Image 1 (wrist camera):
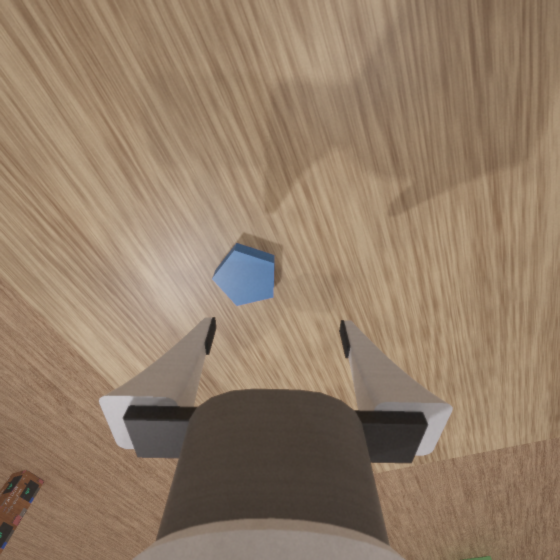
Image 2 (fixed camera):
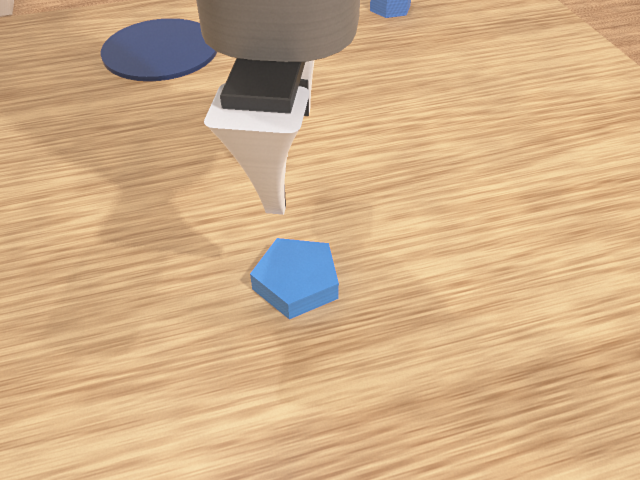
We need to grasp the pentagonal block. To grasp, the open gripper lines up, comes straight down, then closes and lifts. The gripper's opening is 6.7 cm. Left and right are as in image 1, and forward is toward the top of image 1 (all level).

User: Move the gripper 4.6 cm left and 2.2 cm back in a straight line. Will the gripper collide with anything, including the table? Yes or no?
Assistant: No
